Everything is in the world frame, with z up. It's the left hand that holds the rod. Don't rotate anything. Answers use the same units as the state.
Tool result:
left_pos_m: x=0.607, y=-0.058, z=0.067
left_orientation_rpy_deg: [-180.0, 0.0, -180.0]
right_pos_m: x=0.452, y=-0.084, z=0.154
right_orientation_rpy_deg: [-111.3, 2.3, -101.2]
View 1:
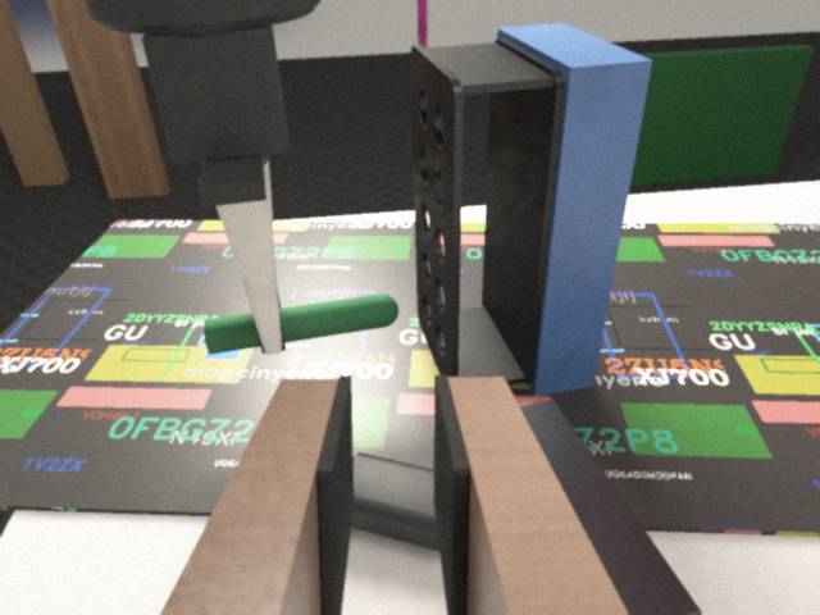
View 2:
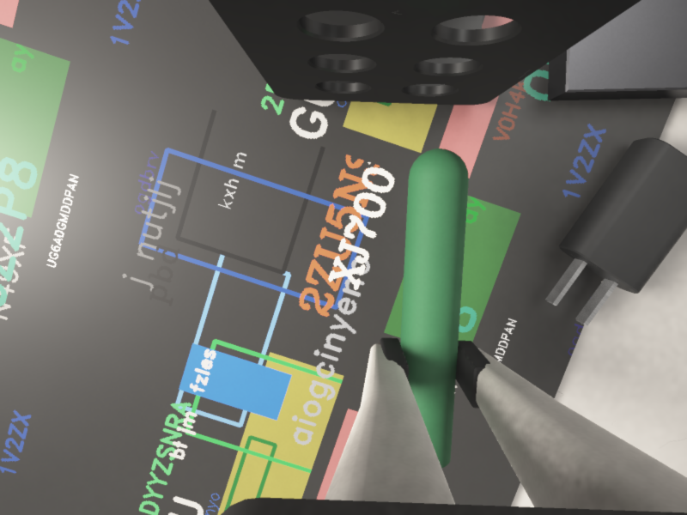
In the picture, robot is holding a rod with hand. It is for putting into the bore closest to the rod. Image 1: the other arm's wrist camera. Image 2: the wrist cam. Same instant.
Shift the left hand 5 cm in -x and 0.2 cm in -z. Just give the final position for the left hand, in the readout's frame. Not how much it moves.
x=0.557, y=-0.058, z=0.065
